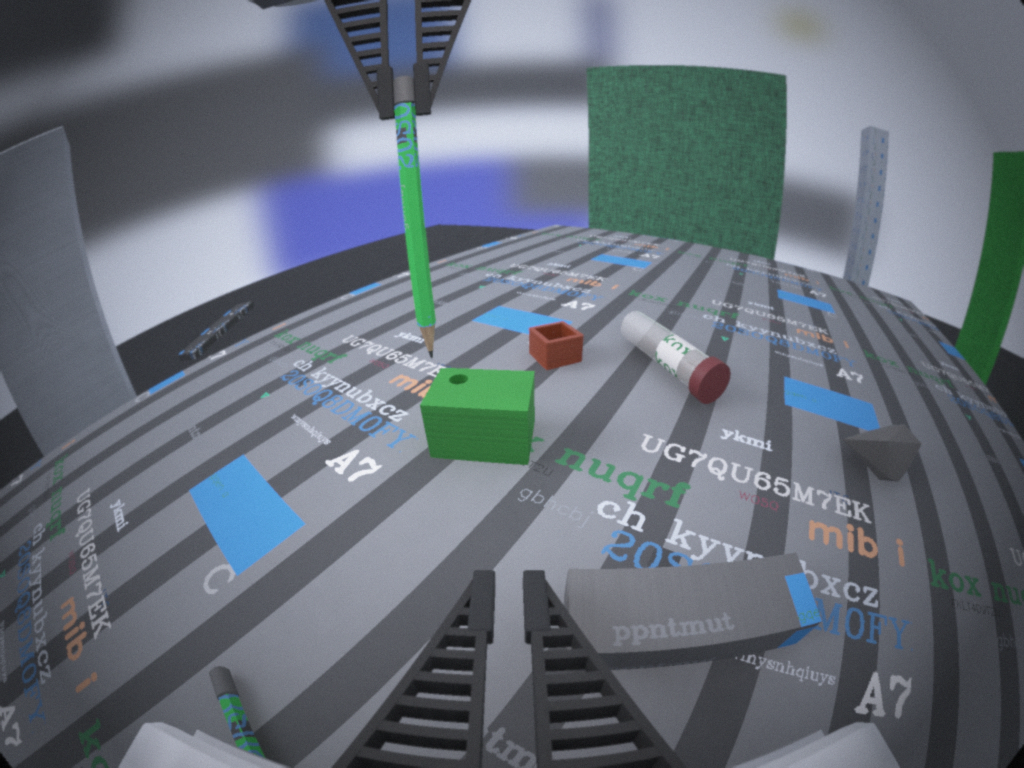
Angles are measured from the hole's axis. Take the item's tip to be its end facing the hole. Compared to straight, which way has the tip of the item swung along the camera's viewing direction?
Toward the camera
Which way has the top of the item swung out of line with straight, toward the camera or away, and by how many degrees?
Away from the camera, 5°
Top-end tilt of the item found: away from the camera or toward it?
The top end is tilted 5° away from the camera.
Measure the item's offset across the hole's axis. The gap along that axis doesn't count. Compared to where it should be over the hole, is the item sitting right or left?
left
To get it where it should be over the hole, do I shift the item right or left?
right
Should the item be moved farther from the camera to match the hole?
Yes
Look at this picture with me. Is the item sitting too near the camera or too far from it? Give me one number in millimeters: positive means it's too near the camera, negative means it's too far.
+9.4 mm
